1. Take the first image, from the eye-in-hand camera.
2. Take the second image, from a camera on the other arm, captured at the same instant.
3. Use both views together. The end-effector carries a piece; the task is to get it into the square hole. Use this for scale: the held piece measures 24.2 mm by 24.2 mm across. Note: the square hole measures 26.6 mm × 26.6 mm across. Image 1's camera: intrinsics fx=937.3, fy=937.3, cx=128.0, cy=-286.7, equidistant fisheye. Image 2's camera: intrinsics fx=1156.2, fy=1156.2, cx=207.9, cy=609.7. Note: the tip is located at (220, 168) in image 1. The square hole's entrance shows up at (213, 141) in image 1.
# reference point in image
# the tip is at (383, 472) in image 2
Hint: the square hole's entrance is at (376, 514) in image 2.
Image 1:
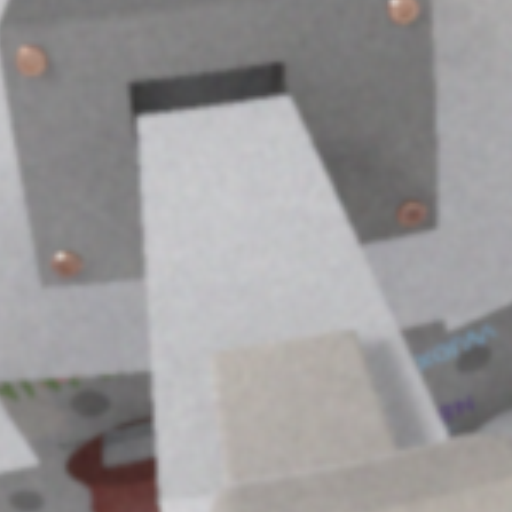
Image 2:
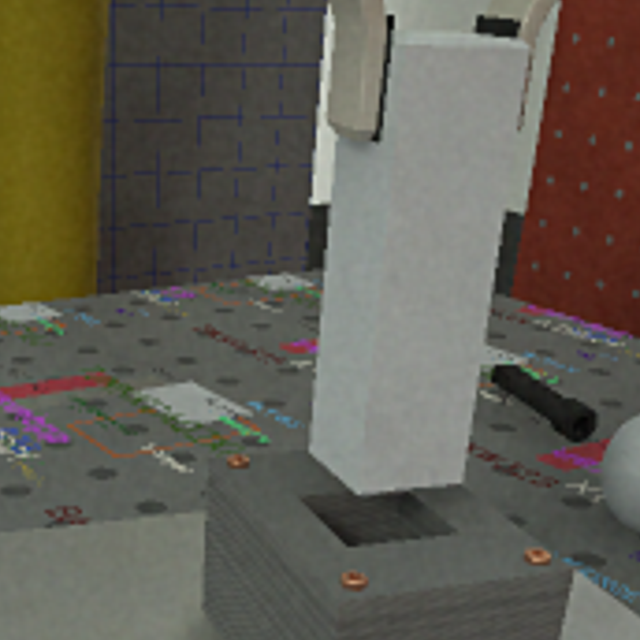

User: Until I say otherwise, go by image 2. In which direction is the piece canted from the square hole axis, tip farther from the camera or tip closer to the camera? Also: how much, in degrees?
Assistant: farther, 0.1°
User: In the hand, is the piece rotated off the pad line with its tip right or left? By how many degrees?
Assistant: right, 0.2°
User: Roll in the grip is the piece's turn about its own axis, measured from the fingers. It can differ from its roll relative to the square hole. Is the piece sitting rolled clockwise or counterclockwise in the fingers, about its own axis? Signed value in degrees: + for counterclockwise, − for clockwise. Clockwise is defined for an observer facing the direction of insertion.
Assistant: -0.9
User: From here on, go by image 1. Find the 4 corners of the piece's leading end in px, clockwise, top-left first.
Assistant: (145, 119), (281, 100), (290, 213), (160, 232)
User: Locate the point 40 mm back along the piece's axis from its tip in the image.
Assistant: (253, 308)
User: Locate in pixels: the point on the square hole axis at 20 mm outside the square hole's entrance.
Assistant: (226, 196)
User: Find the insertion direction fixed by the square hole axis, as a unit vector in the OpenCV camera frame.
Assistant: [-0.01, 0.00, 1.00]
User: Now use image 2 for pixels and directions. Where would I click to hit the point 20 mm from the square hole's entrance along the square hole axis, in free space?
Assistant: (387, 427)
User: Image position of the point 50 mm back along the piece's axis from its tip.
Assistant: (412, 230)
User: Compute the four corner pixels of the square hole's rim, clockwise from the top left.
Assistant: (296, 497), (402, 485), (460, 533), (347, 547)
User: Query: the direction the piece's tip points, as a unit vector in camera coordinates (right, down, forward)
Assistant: [-0.04, 0.87, 0.49]
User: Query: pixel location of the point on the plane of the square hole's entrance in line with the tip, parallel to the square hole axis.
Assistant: (377, 514)
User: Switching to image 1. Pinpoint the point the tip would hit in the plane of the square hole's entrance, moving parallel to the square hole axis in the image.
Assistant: (214, 142)
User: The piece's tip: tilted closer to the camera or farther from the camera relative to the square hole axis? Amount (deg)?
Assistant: farther, 0.2°
